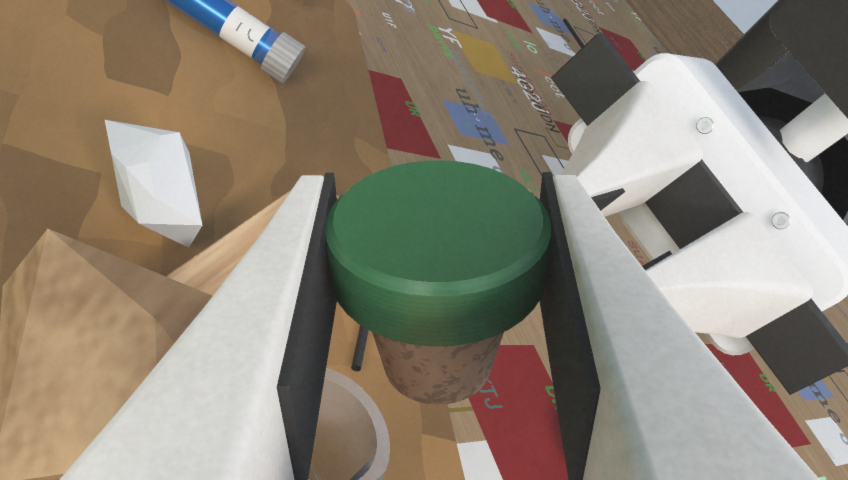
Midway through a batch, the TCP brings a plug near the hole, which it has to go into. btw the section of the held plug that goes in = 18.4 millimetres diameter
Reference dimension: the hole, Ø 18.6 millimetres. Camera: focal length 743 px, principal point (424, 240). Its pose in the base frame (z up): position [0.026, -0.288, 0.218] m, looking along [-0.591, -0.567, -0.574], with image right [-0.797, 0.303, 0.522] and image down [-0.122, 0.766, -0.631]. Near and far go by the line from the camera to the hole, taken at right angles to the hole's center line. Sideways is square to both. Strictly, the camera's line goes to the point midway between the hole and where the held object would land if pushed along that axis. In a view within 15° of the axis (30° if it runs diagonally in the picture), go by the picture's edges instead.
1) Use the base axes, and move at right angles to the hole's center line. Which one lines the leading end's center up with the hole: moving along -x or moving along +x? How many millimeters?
1.6 mm +x
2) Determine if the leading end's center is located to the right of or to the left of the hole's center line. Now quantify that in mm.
5.1 mm right
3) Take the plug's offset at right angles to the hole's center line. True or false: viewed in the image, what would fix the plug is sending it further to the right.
False
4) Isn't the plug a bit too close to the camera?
Yes
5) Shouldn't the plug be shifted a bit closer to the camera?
No
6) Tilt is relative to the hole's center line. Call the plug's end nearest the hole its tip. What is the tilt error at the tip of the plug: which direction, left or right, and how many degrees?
Right, 29.6°
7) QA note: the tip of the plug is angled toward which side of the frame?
Right
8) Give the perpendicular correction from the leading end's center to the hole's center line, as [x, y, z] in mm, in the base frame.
[1.6, -5.2, 0.0]
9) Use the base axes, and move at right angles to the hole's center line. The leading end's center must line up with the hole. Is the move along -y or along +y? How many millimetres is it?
5.2 mm -y
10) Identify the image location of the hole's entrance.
(325, 429)
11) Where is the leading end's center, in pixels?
(437, 363)
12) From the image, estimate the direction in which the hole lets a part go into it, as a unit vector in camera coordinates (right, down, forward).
[-0.52, 0.63, 0.57]
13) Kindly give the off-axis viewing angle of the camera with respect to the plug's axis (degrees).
43.4
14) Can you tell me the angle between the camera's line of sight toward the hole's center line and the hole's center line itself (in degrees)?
39.4
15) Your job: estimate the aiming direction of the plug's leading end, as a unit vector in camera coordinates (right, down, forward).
[0.01, 0.80, 0.60]
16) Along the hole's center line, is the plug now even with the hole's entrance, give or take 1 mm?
No
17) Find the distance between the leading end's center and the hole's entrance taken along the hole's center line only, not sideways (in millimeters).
27.9
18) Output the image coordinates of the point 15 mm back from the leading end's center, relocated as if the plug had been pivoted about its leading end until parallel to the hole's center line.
(503, 297)
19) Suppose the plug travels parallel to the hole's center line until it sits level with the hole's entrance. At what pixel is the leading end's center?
(341, 459)
